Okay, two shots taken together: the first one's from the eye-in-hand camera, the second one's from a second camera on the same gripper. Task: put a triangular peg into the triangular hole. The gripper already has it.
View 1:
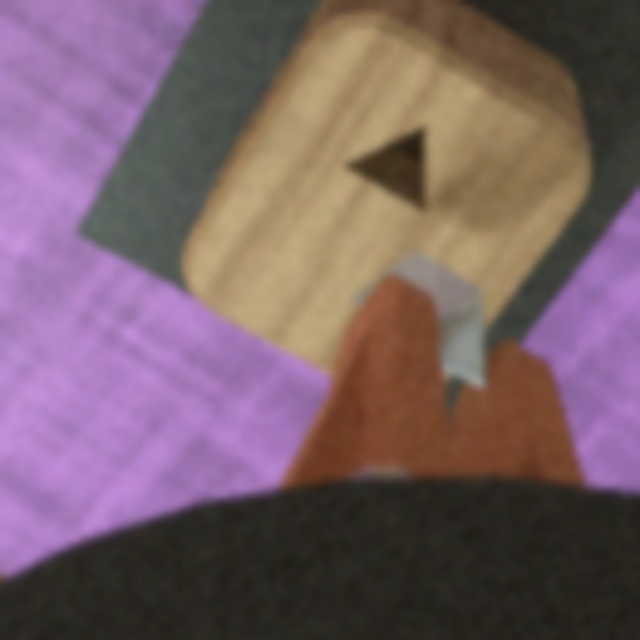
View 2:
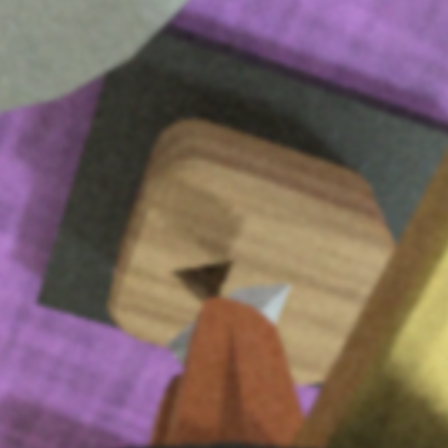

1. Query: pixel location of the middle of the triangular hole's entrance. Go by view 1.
[398, 168]

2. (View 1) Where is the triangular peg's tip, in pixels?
[394, 292]

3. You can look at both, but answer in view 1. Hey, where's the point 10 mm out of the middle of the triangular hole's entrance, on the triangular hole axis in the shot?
[392, 206]

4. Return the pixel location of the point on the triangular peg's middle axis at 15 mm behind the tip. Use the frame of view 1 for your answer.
[425, 317]

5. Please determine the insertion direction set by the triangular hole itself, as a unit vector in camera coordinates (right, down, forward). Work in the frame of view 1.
[0.03, -0.40, 0.92]

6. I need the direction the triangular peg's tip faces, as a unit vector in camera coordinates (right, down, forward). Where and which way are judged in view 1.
[-0.24, -0.05, 0.97]

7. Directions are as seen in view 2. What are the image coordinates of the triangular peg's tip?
[267, 300]

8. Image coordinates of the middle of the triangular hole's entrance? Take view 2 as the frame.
[205, 282]

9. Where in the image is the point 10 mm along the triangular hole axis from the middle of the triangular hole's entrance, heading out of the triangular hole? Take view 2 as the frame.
[204, 312]

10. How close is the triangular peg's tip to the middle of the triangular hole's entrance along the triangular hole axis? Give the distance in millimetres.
10.1 mm

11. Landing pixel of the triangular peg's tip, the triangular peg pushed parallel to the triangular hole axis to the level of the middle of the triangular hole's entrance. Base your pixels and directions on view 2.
[264, 270]

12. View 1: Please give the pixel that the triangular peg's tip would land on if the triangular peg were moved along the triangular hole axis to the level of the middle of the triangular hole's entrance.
[399, 249]

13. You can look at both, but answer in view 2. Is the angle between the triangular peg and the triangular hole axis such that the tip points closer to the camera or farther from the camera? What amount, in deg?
Unclear from this view: probably between 2° farther and 31° farther. I'd look again from closer, or from another side.

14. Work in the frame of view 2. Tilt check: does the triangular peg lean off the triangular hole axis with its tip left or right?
Right

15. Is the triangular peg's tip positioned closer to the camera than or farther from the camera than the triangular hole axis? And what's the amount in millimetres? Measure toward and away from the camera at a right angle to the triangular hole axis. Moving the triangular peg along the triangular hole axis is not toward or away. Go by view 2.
1.8 mm closer
